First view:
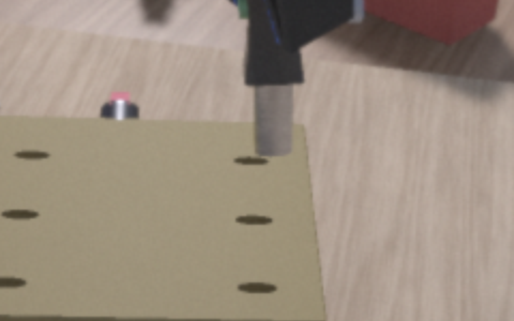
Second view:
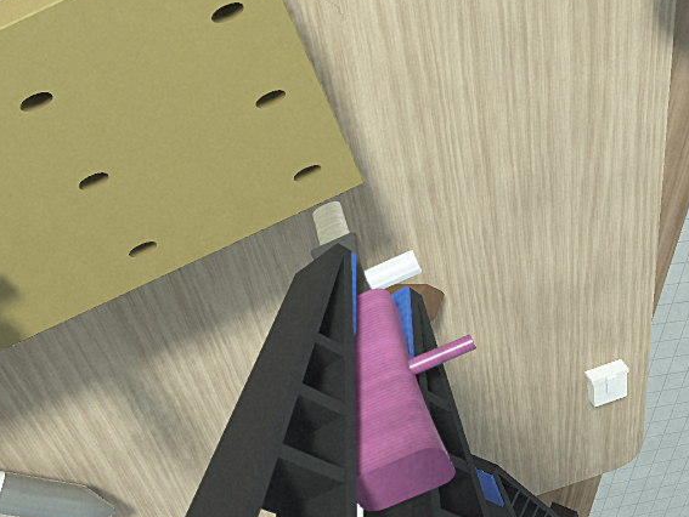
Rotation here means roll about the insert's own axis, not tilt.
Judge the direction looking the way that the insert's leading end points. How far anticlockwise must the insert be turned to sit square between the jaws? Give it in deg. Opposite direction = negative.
25
